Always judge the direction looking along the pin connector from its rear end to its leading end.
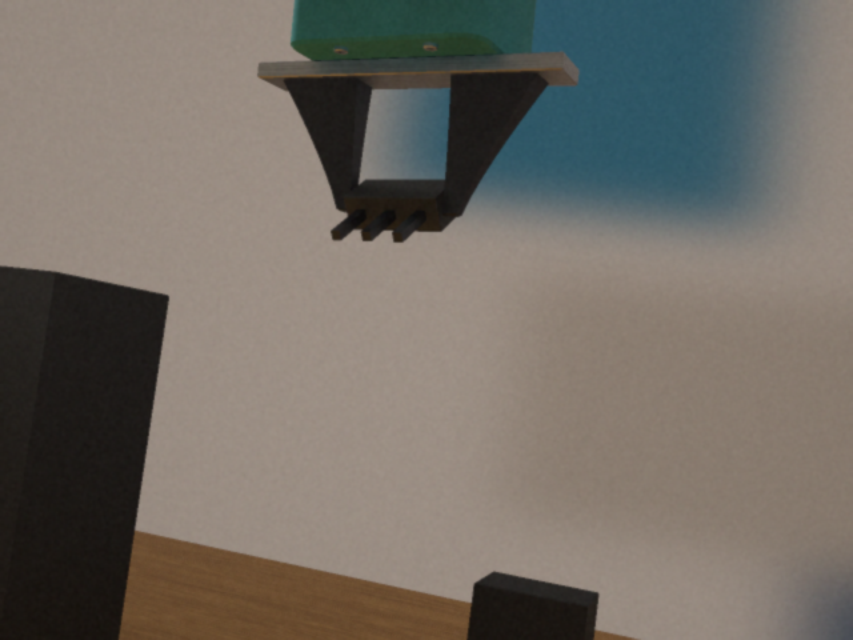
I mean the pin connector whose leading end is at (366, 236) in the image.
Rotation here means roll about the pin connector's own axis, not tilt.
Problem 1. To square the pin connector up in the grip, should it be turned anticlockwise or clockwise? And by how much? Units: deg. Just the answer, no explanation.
anticlockwise, 2°
